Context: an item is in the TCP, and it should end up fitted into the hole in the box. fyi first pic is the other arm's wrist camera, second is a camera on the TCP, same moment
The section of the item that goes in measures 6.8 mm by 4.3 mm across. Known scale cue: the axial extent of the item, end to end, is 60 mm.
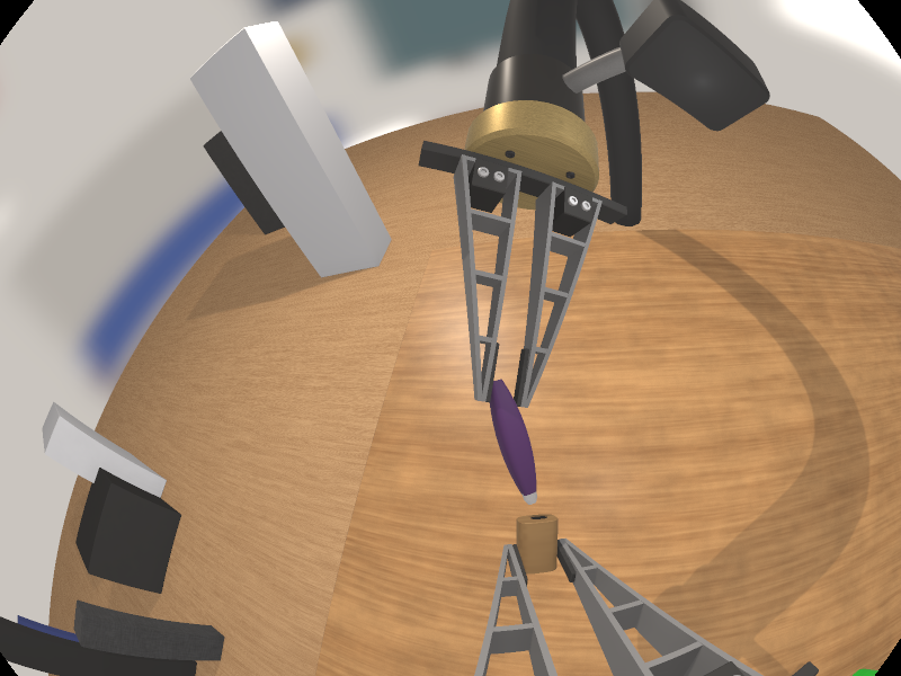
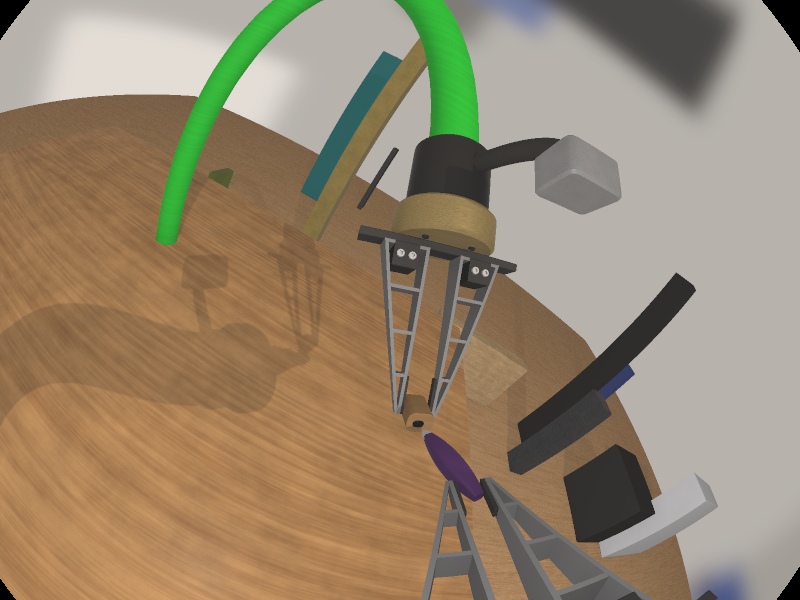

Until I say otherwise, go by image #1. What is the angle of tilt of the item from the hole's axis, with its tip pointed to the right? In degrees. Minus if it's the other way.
15
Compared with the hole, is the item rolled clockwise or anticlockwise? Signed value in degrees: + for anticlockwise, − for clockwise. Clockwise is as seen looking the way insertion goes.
12
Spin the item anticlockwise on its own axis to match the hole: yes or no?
No
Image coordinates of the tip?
(532, 503)
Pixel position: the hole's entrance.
(539, 517)
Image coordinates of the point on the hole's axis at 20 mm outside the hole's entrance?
(538, 476)
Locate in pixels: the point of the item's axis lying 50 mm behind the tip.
(501, 402)
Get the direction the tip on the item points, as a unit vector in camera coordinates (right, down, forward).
[0.28, 0.92, -0.26]
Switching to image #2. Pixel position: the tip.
(424, 431)
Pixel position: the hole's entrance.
(418, 423)
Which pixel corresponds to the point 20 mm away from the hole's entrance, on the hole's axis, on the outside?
(425, 442)
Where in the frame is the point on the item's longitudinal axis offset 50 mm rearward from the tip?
(468, 484)
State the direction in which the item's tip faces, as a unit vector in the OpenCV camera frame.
[-0.40, -0.28, 0.87]
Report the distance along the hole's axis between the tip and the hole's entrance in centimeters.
0.71 cm
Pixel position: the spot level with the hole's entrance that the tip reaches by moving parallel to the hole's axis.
(422, 425)
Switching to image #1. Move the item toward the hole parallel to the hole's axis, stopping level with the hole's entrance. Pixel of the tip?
(532, 517)
